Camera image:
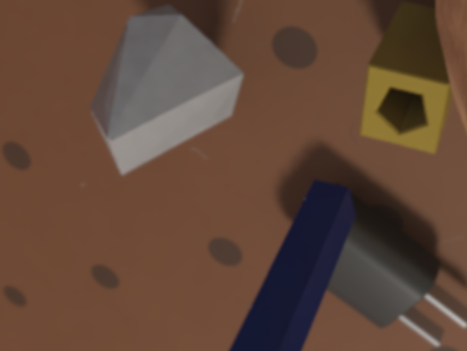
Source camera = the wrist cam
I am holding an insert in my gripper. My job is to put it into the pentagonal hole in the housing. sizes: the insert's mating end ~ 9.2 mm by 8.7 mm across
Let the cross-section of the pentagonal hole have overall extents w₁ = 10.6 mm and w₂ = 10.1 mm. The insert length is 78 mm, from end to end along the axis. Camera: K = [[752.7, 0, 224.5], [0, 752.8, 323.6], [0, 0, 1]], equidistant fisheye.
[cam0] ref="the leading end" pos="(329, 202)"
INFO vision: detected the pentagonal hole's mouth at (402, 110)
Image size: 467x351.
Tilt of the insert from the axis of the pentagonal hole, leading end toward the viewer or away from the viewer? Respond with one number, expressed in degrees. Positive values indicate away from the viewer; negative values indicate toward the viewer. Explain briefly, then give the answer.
Leading end at (329, 202)
30 mm back along its center line: (272, 329)
If it were straight, that would be at (265, 332)
The difference has a component of 5.3 px toward the viewer
At about 4.65 px/mm, that's 5.3 / 4.65 = 1.1 mm
Its rear end leans asin(1.1 / 30) = 2° that way, so its leading end points away from the viewer
Answer: 2

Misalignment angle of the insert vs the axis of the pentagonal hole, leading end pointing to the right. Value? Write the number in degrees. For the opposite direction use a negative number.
-1

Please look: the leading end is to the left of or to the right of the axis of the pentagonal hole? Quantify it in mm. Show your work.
Leading end at (329, 202), pentagonal hole at (402, 110)
Gap along the axis ≈ 37.1 mm
Pushed straight in, it lands at (380, 95)
Its miss has a component of 25.8 px to the left
Scale that way ≈ 5.01 px/mm
Offset = 25.8 / 5.01 = 5.1 mm
Answer: 5.1 mm left
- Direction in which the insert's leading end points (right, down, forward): [0.35, -0.68, 0.64]
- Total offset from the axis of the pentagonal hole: 5.3 mm
